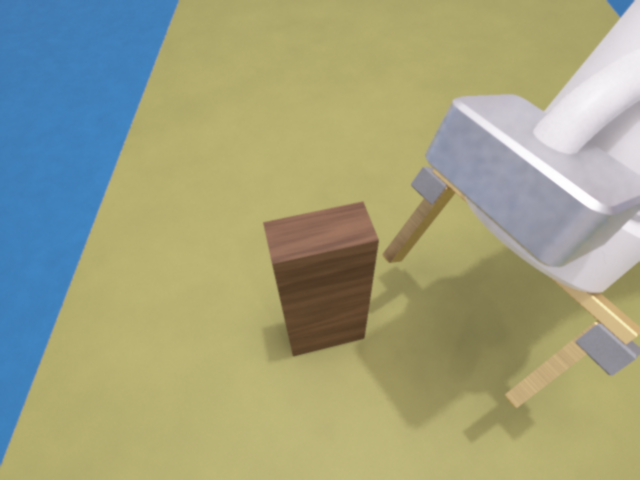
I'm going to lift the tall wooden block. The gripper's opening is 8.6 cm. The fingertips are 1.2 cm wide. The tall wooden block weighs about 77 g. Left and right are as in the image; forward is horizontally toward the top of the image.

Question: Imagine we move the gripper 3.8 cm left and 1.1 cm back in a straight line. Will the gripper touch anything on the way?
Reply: Yes.
